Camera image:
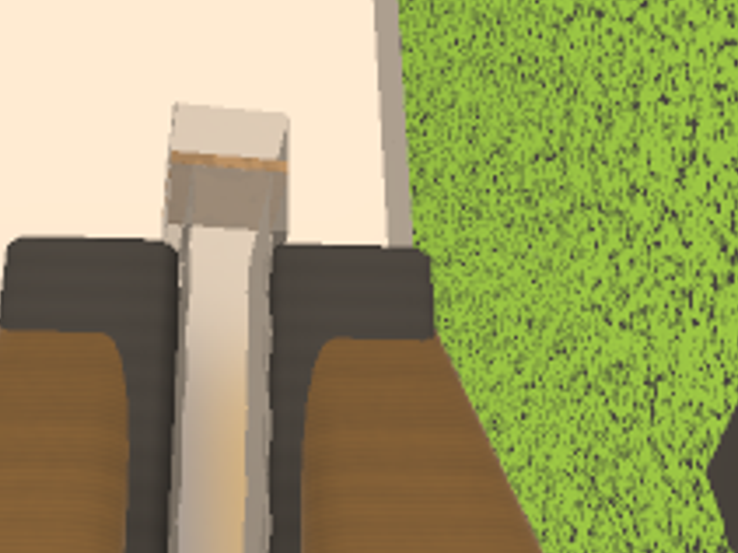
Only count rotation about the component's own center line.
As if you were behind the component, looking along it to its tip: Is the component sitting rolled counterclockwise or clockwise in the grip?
clockwise
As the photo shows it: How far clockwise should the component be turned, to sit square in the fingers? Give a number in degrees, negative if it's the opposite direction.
-5
